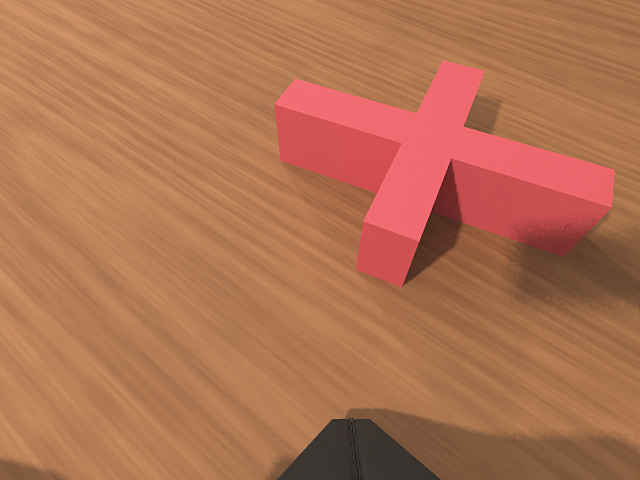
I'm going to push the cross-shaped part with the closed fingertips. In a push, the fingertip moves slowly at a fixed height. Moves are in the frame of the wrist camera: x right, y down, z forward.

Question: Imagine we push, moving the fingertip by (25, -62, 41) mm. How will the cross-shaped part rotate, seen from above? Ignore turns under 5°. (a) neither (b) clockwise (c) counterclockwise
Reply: a

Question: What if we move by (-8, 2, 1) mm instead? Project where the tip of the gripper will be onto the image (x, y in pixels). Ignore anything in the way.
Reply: (325, 427)

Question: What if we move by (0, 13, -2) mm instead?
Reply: (352, 469)

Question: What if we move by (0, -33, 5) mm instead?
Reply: (349, 318)
